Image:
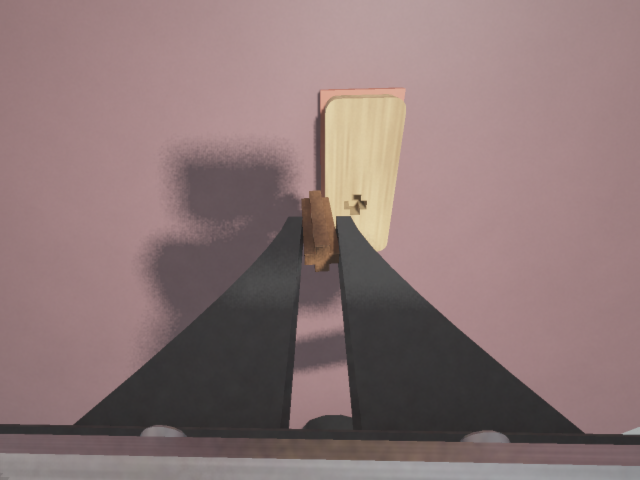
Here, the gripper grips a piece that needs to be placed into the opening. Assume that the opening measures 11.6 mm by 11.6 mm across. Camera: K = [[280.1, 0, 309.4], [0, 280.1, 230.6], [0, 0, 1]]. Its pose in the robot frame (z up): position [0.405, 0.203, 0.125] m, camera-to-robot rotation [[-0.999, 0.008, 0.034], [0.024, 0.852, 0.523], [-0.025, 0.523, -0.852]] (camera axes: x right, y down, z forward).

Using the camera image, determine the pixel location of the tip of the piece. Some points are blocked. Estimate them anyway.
(314, 202)

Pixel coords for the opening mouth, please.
(355, 205)

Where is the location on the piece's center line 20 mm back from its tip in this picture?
(318, 231)

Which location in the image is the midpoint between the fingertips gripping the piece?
(319, 226)

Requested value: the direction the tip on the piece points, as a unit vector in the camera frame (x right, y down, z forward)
[-0.05, -0.60, 0.80]

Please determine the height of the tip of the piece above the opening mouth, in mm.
28.0

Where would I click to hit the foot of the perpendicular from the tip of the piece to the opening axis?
(362, 234)

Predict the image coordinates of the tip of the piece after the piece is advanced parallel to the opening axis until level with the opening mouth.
(315, 177)

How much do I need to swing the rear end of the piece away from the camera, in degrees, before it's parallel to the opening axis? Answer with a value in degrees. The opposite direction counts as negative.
-6

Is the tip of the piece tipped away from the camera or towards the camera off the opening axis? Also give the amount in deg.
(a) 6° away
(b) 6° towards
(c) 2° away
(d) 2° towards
b

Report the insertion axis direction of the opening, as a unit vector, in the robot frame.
[0.00, 0.00, -1.00]

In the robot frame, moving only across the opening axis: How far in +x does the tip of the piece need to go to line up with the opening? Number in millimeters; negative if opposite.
-20.3

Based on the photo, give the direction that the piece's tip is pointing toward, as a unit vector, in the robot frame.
[0.08, -0.09, -0.99]

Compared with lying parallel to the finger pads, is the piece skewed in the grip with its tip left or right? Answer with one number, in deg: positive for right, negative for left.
-4

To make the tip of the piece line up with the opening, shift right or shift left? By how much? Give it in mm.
17.8 mm right

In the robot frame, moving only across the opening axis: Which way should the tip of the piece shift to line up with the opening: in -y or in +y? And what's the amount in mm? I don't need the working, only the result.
15.3 mm +y

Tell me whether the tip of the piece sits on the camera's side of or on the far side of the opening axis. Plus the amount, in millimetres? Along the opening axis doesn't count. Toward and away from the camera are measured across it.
18.1 mm to the camera's side

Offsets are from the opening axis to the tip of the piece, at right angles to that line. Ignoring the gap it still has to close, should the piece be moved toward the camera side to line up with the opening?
No

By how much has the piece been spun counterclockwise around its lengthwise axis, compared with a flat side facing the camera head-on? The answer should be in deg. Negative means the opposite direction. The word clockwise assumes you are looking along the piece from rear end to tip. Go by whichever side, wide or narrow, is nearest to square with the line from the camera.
-6
